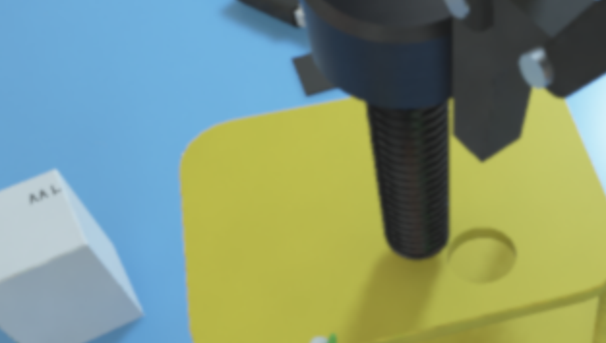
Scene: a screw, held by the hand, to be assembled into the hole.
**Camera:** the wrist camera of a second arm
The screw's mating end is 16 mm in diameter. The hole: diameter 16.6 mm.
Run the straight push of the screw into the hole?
Not yet. Swing the screw's tail end 4° left and 6° away from the camera, pivoting on its tip. Shift the screw 14.4 mm right and 6.0 mm toward the camera. Then guide it straight in.
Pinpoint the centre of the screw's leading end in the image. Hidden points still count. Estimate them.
(417, 233)
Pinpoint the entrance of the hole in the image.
(481, 254)
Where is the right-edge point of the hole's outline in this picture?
(516, 250)
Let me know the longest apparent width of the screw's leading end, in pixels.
62 px
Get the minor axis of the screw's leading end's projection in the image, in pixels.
52 px
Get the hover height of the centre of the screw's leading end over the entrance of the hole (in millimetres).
3.7 mm
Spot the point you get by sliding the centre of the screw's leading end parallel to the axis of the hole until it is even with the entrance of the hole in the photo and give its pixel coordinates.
(419, 242)
